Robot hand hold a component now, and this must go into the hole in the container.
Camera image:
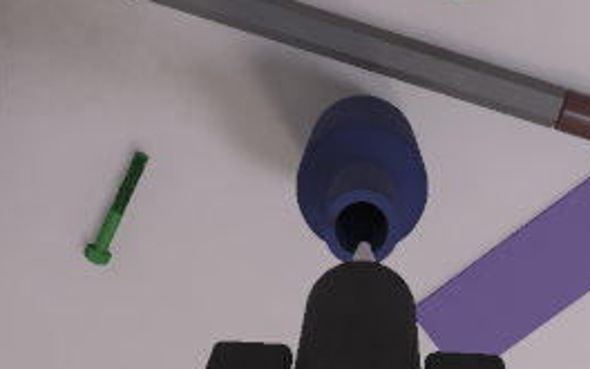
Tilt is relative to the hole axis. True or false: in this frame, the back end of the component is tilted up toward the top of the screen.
False
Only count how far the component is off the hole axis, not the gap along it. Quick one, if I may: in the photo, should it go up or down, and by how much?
Up, 1 mm
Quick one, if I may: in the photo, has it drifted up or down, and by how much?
Down, 1 mm
